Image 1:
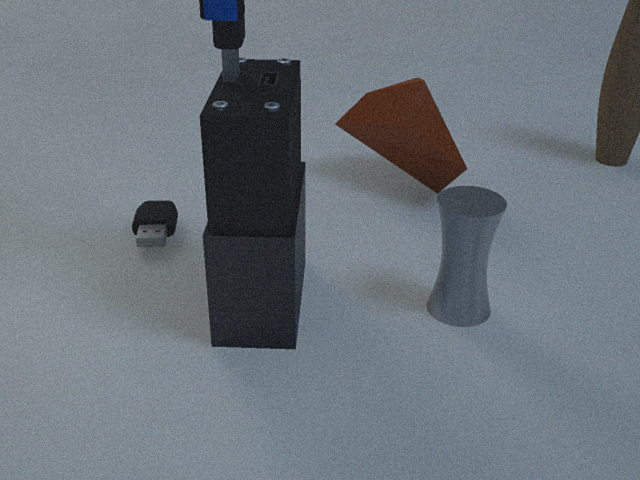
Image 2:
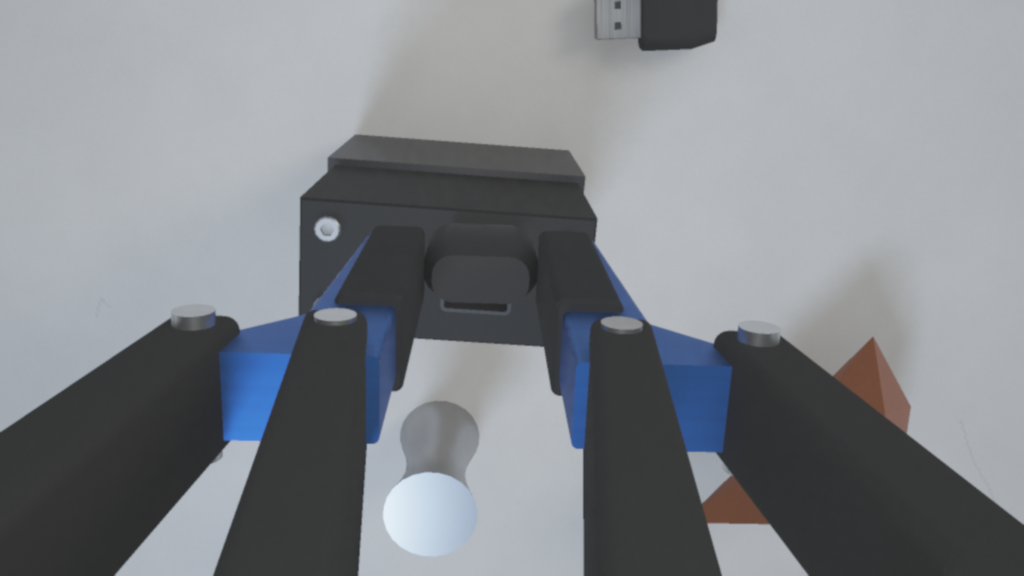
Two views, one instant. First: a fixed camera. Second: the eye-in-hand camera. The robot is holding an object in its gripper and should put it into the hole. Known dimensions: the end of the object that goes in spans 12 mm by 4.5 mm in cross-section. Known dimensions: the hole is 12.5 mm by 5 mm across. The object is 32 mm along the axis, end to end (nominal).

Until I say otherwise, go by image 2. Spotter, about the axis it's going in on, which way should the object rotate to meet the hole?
Clockwise
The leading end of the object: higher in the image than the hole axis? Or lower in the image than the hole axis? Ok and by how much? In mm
Higher, 13 mm
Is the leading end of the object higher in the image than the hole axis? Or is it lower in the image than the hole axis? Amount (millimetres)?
Higher, 13 mm
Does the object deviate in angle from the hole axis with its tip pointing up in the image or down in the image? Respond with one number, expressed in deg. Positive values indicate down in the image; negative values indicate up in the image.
0
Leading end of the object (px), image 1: (231, 77)
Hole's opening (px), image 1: (268, 78)
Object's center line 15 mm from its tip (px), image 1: (229, 32)
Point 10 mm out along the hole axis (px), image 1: (268, 49)
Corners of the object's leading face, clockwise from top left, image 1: (226, 71), (239, 71), (236, 83), (223, 82)
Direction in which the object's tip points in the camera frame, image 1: [-0.01, 0.86, 0.51]
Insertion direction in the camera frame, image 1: [-0.01, 0.86, 0.51]
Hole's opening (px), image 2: (476, 298)
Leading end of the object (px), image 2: (481, 235)
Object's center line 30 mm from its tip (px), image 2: (480, 277)
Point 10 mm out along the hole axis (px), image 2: (475, 313)
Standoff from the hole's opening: 0 mm
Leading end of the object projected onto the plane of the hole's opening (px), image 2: (481, 235)
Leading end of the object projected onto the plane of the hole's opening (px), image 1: (231, 77)
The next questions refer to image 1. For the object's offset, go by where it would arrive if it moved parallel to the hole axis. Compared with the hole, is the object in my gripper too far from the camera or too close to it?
It's too far from the camera.
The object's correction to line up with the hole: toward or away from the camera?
Toward
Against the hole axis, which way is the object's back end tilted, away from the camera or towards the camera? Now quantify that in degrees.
0°
